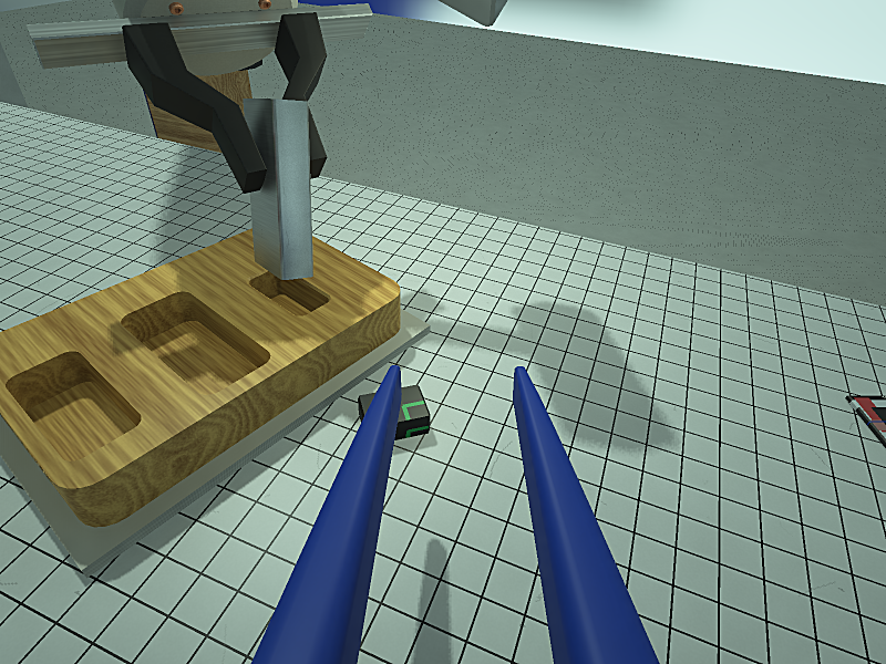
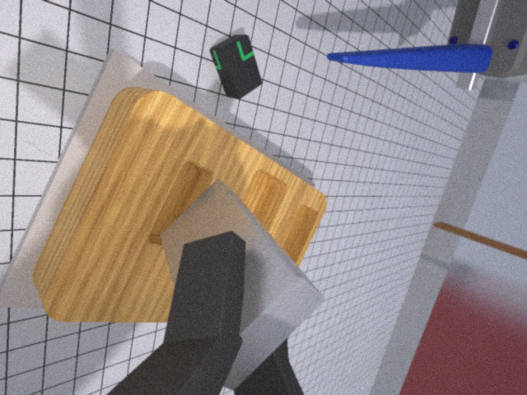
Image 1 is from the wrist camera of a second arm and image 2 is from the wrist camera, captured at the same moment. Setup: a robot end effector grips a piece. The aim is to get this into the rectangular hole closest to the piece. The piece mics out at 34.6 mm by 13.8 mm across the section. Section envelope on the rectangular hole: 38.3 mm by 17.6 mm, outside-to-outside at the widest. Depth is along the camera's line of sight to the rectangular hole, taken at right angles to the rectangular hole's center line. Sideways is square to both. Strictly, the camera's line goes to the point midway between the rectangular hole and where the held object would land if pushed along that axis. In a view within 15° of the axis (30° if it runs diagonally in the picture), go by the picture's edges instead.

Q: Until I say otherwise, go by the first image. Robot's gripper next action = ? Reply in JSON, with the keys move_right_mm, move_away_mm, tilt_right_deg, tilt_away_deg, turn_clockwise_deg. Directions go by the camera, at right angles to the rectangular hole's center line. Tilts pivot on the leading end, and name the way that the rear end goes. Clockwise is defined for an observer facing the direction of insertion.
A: {"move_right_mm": 0.5, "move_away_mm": 0.9, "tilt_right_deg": -6, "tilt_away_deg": -18, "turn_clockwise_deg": -15}
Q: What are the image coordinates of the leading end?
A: (283, 268)
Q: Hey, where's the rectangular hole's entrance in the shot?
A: (287, 289)
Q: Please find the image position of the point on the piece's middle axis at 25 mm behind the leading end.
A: (280, 209)
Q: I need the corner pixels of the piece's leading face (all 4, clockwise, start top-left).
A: (253, 261), (283, 258), (314, 276), (282, 280)
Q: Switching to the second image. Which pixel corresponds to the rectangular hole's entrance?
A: (183, 207)
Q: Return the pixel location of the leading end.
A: (200, 216)
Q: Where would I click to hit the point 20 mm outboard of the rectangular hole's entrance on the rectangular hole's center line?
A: (209, 224)
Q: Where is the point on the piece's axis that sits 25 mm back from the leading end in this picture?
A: (217, 247)
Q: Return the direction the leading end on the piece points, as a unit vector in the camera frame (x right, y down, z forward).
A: [-0.40, -0.41, 0.82]
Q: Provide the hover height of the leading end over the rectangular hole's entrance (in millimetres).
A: 11.7
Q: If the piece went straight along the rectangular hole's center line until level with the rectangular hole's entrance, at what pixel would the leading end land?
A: (185, 207)
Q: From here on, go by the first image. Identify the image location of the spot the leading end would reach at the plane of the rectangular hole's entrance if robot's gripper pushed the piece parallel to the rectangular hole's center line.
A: (286, 290)
